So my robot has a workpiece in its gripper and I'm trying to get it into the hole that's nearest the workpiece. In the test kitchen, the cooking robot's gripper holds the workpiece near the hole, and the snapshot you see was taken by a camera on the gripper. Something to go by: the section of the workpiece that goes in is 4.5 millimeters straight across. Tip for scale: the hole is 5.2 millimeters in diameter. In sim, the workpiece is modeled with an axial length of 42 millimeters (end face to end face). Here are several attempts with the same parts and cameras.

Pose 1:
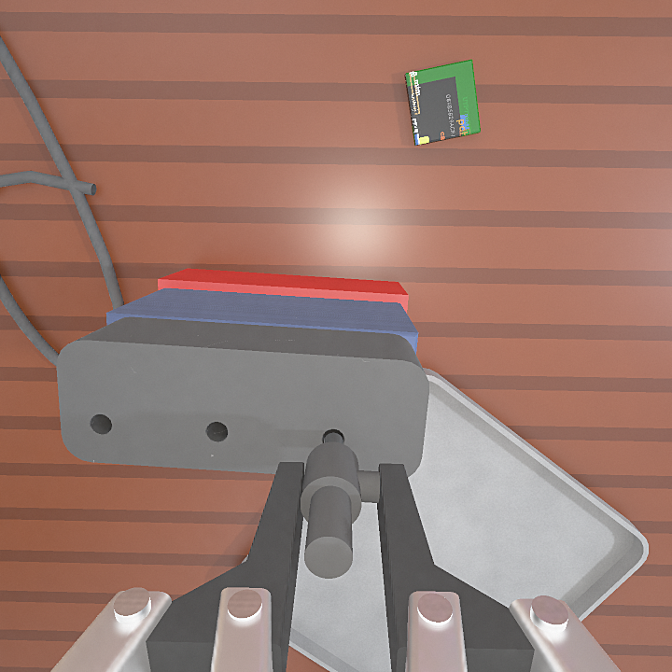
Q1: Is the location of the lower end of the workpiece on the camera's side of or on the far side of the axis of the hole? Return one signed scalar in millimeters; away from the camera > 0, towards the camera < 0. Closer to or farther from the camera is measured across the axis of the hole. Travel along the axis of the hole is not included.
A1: 0.0
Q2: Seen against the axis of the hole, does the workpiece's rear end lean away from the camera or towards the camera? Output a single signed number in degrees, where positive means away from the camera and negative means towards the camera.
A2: 0
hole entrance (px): (333, 439)
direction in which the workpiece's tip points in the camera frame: [0.01, -0.24, 0.97]

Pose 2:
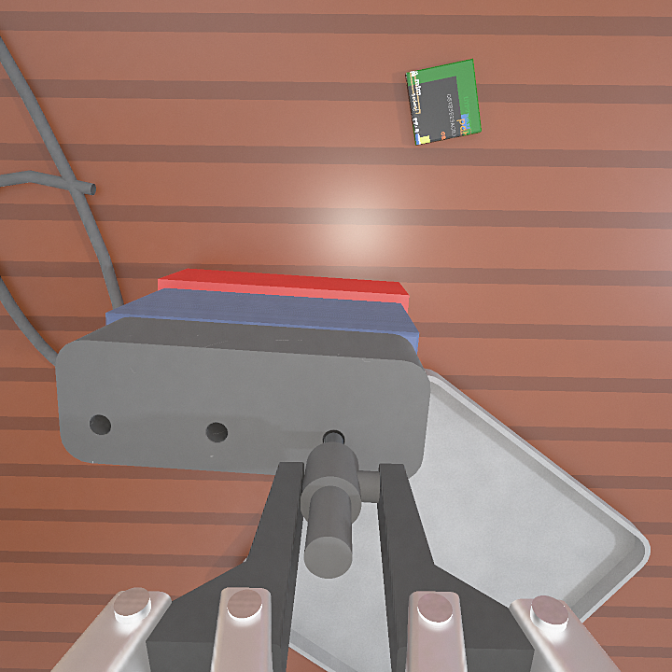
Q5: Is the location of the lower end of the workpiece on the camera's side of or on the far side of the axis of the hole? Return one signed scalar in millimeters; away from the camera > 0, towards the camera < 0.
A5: 0.1
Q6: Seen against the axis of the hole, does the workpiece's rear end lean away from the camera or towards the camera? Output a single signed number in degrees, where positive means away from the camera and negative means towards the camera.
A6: 0
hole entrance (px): (333, 440)
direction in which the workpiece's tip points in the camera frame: [0.02, -0.24, 0.97]

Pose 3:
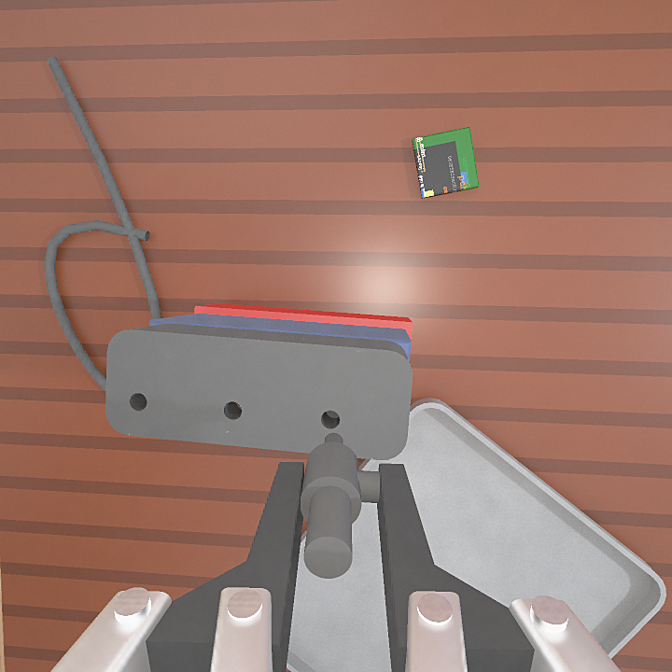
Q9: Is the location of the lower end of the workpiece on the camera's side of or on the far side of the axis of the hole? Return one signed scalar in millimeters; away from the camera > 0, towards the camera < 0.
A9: -1.3
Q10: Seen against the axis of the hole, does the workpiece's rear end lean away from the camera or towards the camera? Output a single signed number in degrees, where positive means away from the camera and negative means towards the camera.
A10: 7
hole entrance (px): (330, 420)
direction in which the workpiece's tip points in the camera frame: [0.02, -0.24, 0.97]

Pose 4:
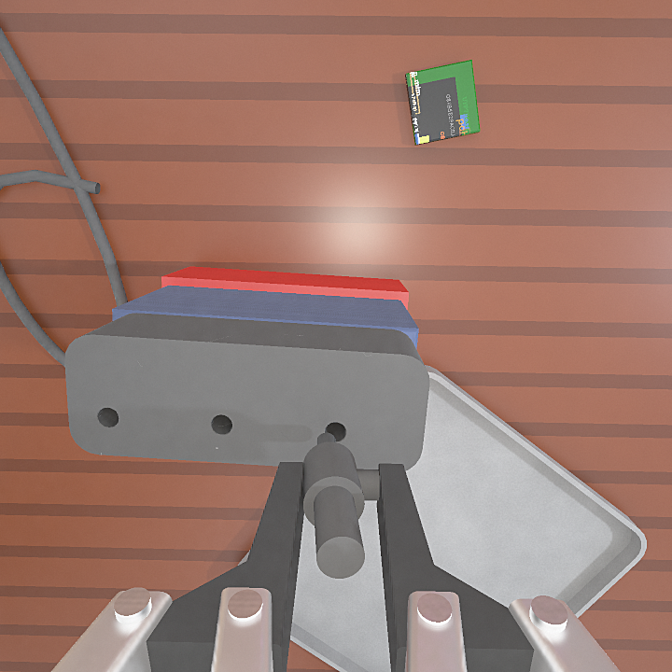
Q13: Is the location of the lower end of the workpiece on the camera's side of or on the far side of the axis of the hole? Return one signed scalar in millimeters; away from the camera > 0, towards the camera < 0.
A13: 0.6
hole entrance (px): (335, 432)
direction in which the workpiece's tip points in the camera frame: [-0.07, -0.24, 0.97]

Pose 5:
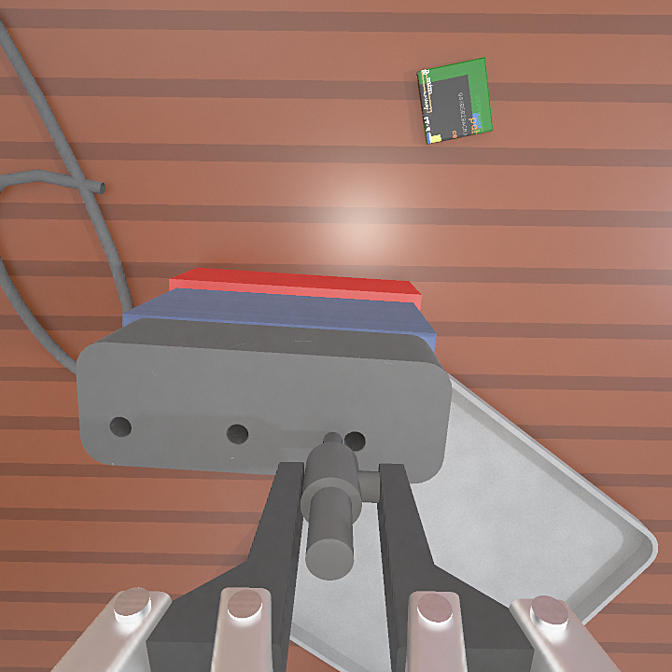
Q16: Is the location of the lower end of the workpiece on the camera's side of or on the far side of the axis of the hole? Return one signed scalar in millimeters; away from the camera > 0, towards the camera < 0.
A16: -0.5
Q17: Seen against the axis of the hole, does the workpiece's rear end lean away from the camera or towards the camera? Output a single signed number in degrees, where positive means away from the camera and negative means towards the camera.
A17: 0
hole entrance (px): (354, 441)
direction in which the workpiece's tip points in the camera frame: [0.01, -0.25, 0.97]

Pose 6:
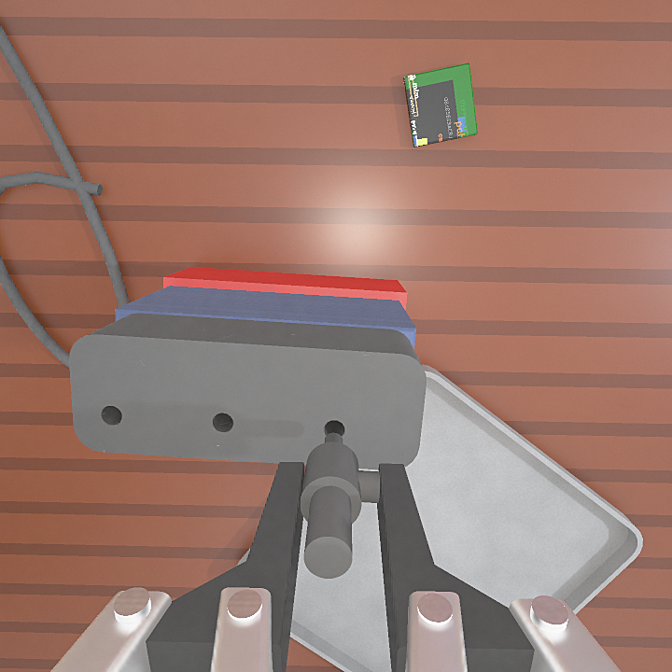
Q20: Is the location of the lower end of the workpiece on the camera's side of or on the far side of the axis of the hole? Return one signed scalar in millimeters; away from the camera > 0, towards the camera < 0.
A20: 0.0
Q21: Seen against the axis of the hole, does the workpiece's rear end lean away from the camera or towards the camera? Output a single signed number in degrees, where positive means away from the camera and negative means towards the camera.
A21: 0
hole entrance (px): (334, 430)
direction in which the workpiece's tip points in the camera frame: [0.02, -0.24, 0.97]

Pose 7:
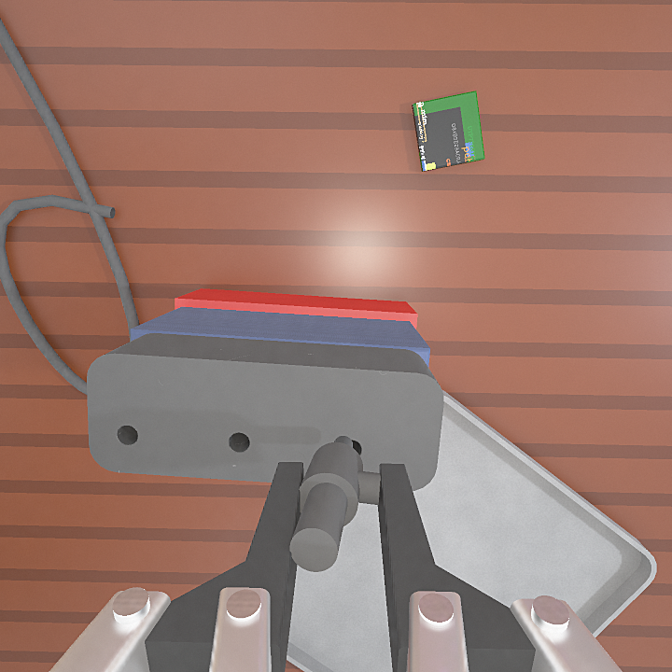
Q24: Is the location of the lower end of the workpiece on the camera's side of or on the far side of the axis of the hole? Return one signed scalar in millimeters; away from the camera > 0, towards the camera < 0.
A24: -3.6
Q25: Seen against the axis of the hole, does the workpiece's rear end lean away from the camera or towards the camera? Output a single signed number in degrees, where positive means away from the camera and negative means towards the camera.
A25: 0
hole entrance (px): (351, 450)
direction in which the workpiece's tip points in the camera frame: [0.13, -0.19, 0.97]

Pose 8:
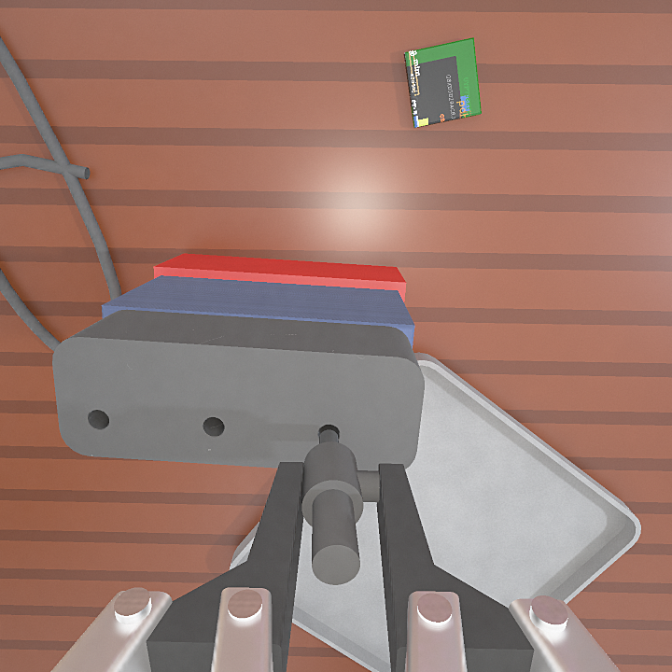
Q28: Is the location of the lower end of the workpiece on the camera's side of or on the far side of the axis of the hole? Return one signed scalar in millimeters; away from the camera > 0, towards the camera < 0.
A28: -0.3
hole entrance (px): (328, 434)
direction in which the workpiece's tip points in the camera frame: [-0.04, -0.29, 0.96]
